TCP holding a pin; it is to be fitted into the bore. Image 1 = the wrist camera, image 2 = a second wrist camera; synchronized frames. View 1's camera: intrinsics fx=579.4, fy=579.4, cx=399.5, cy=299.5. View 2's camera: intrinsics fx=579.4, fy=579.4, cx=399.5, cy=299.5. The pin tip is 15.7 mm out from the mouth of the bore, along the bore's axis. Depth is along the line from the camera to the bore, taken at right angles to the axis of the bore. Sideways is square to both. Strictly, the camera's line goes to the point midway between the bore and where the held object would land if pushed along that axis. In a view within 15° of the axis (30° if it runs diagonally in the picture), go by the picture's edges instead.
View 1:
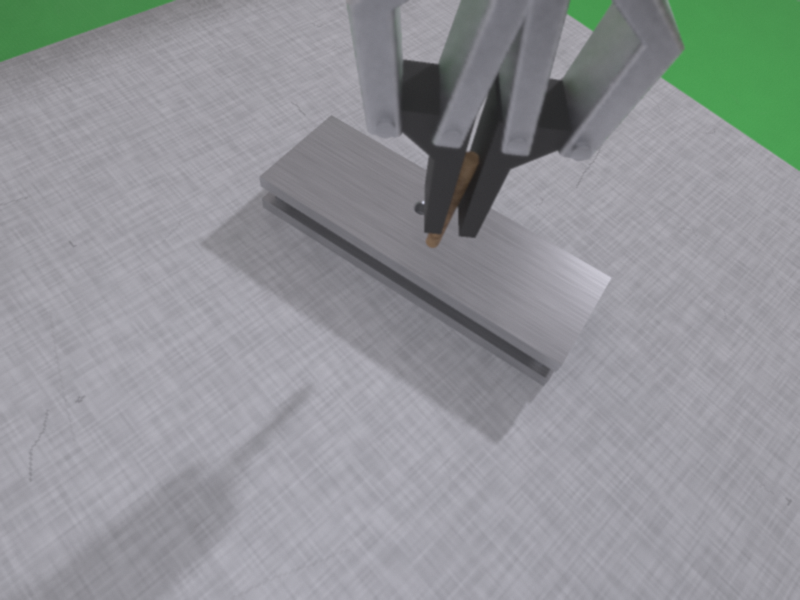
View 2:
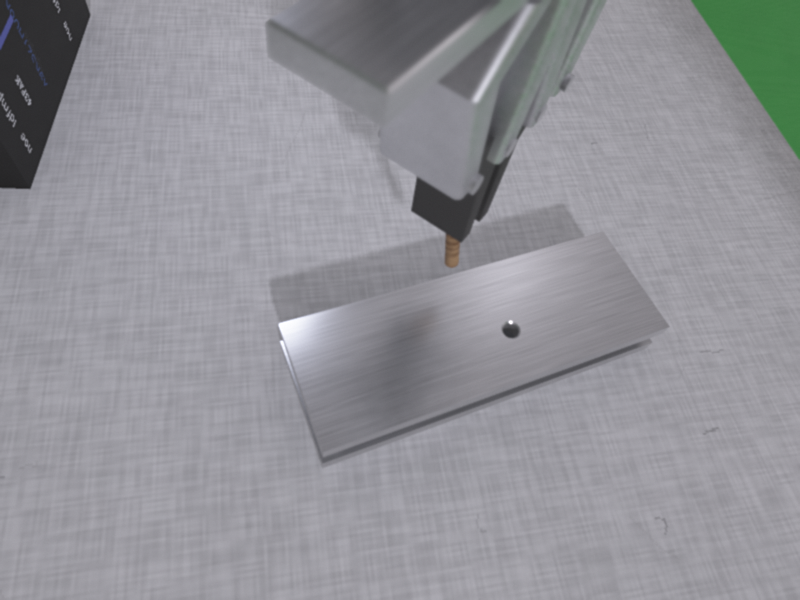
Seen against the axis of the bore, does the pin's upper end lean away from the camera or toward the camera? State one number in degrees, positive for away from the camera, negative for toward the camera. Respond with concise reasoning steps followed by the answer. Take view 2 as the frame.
Leading end at (451, 262)
10 mm back along its center line: (452, 241)
If it were straight, that would be at (458, 243)
The difference has a component of 0.0 px toward the camera
At about 2.55 px/mm, that's 0.0 / 2.55 = 0.0 mm
Its upper end leans asin(0.0 / 10) = 0° that way
Answer: 0

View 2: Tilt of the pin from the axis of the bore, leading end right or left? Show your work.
Leading end at (451, 262)
10 mm back along its center line: (452, 241)
If it were straight, that would be at (458, 243)
The difference has a component of 5.9 px left
At about 3.22 px/mm, that's 5.9 / 3.22 = 1.8 mm
Its upper end leans asin(1.8 / 10) = 10° that way, so its leading end points right
Answer: right

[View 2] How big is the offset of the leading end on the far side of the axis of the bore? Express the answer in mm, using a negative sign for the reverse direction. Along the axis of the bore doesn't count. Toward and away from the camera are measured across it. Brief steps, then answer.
View 2: leading end at (451, 262), bore at (511, 329)
View 1: leading end at (432, 241), bore at (422, 208)
Let g be the gap along the axis, d the offset away from view 2's camera, and s the offset to the right in view 2
s ≈ -27.2 mm
In view 2 it looks 8.8 mm out along the axis: 0.55 g + 0.83 d + 0.1 s = 8.8
In view 1 it looks -9.8 mm out along the axis: 0.66 g - 0.26 d + 0.71 s = -9.8
Solving: g = 15.8 mm, d = 3.4 mm
Answer: +3.4
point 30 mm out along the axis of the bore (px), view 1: (436, 149)
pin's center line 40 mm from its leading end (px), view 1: (463, 175)
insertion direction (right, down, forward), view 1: [-0.13, 0.51, 0.85]
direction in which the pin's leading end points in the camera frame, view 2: [0.04, 0.58, 0.81]
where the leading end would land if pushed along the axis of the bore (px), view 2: (442, 288)
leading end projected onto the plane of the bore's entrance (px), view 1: (424, 268)

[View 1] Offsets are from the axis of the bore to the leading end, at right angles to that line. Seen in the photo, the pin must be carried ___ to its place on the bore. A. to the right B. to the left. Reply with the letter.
B

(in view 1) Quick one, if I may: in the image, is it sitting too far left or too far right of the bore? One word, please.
right
